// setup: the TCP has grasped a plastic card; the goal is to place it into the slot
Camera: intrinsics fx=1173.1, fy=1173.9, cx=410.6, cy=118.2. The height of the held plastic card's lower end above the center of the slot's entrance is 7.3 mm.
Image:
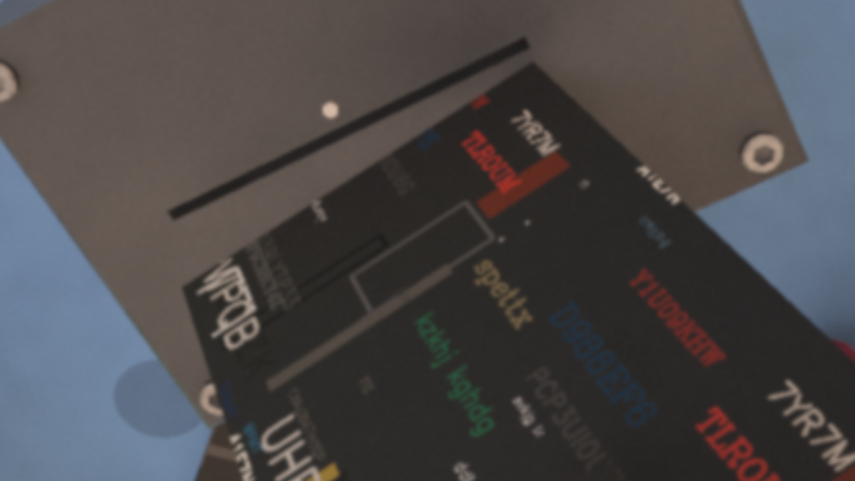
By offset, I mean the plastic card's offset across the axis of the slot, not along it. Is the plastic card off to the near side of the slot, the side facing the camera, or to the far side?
far
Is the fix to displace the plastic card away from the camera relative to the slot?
No
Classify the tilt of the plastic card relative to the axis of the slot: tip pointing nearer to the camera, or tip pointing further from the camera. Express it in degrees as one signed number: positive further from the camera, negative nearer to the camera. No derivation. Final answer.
-3
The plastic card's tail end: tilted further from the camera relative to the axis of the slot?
yes
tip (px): [360, 174]
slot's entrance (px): [343, 131]
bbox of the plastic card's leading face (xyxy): [190, 66, 526, 284]
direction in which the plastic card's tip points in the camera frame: [-0.34, -0.44, 0.83]
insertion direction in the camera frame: [-0.01, -0.39, 0.92]
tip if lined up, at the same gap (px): [341, 154]
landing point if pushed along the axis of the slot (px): [361, 151]
